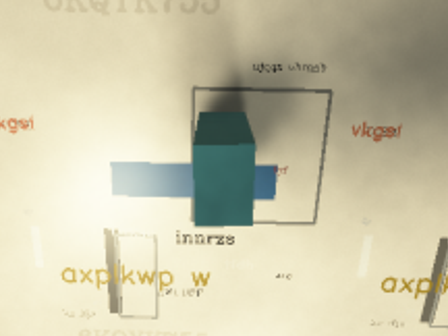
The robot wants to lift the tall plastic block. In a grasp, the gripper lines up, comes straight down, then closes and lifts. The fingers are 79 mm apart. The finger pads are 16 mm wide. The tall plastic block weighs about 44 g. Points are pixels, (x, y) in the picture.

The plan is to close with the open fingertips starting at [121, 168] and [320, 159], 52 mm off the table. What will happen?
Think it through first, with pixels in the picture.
Way in: clear.
The fingers overlap it by 21 mm from their tips.
Width at the pads: 22 mm
Once gripped, the pads press on it head-on.
Weight: about 44 g
Center of mass: [222, 162], 3 mm horizontally from the middle of where it's gripped
The pads can hold that.
Answer: It's held firmly, and lifts cleanly.
